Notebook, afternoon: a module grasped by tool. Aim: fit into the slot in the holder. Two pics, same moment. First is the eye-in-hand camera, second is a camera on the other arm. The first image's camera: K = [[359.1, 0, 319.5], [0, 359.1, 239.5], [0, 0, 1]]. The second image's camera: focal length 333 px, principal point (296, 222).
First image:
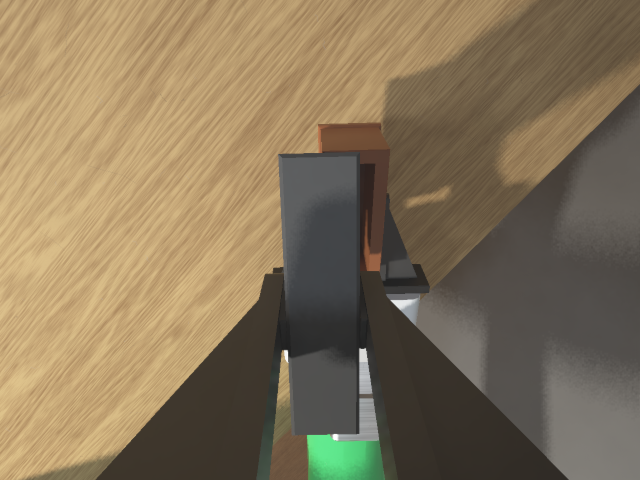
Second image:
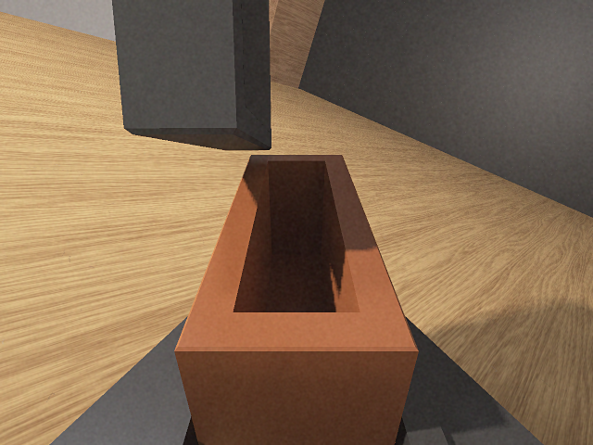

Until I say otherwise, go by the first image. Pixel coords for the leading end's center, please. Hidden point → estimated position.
(321, 224)

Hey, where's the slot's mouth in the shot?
(353, 226)

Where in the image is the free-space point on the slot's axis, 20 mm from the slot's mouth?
(357, 248)

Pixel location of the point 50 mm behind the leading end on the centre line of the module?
(322, 253)

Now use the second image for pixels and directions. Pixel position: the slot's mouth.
(296, 207)

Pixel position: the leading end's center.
(227, 145)

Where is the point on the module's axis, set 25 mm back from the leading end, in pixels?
(222, 28)

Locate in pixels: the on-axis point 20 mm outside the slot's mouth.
(296, 117)

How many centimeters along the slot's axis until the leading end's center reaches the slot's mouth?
1.19 cm

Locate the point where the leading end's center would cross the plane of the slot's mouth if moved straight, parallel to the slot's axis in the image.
(232, 192)

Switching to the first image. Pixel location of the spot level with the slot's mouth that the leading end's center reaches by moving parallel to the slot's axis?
(321, 212)

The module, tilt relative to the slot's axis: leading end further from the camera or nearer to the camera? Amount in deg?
further, 18.9 degrees

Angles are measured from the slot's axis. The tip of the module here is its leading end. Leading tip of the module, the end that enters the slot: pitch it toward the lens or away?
Toward the lens

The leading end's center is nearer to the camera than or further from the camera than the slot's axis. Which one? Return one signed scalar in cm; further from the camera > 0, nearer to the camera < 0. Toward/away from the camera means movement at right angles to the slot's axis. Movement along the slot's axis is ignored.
-1.01

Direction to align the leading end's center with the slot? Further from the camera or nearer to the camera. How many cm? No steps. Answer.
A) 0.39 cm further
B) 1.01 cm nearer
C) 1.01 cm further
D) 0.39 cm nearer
C

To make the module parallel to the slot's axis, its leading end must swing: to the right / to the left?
right

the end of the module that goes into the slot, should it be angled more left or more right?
right

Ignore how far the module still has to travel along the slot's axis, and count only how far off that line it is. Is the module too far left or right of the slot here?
left

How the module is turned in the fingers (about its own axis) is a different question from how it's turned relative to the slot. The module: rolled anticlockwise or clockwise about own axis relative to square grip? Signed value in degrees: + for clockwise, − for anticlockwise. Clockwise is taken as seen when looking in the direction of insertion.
0.0

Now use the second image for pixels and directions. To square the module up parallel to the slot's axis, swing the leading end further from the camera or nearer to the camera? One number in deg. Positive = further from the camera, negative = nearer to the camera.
18.9
